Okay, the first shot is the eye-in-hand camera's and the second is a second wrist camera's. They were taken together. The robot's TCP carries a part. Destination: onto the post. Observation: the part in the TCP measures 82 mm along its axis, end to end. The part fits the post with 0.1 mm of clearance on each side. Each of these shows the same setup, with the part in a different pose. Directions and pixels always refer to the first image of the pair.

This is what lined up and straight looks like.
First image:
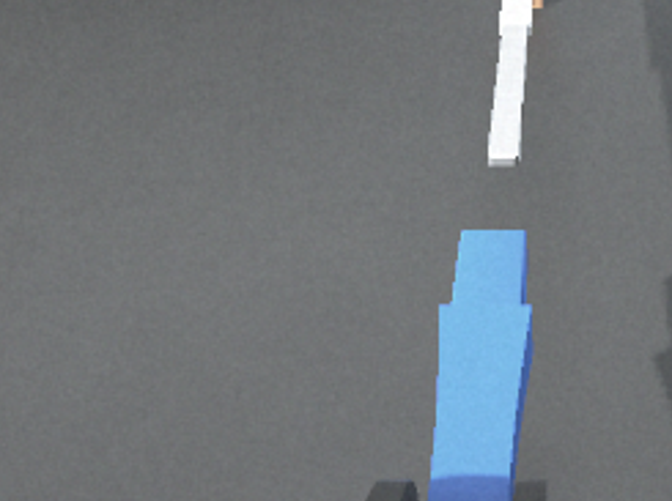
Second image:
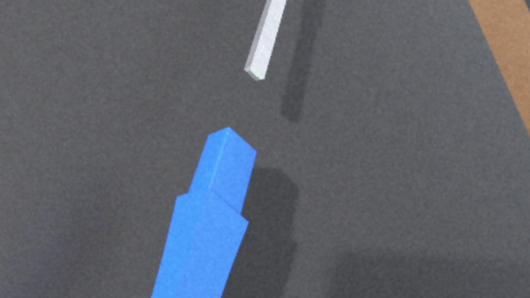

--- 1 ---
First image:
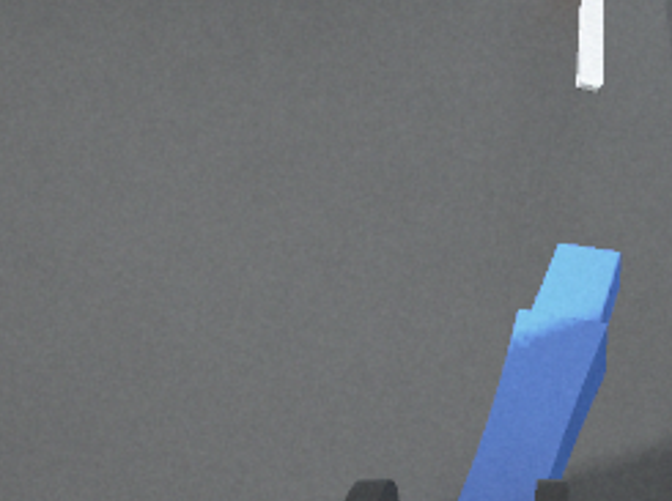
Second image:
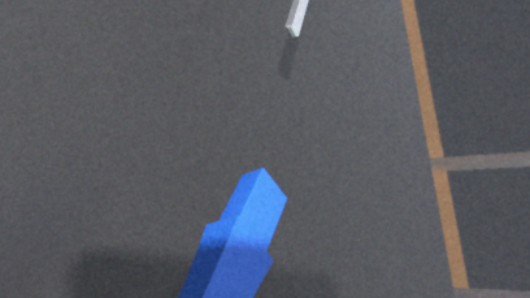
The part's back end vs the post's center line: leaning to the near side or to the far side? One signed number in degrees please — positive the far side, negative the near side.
-2

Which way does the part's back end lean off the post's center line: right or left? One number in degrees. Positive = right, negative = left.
-11

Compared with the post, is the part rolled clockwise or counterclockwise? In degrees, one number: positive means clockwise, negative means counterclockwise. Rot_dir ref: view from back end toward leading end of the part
-16

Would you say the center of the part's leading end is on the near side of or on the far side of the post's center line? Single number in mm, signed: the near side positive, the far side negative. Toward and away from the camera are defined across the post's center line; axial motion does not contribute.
6

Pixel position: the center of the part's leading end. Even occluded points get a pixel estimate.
[589, 265]

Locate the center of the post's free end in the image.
[589, 87]
